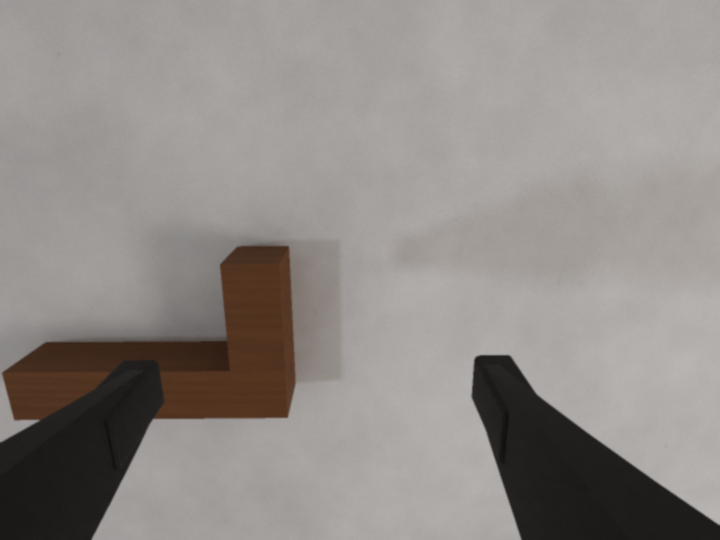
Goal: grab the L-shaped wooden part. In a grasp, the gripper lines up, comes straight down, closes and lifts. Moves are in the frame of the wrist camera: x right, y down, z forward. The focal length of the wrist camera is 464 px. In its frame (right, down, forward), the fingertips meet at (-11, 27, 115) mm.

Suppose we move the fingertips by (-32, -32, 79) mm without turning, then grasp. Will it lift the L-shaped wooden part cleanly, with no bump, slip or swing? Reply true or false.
true

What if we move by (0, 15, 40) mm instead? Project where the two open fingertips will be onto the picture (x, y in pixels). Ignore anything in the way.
(213, 397) and (443, 393)

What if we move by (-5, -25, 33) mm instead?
(190, 280) and (431, 277)

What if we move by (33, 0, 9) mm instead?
(301, 374) and (587, 369)

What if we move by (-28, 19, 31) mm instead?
(115, 418) and (360, 414)

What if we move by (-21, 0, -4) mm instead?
(67, 385) and (387, 381)

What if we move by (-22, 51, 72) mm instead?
(182, 465) and (373, 462)

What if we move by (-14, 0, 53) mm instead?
(184, 347) and (397, 343)

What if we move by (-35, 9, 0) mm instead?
(21, 418) and (332, 414)
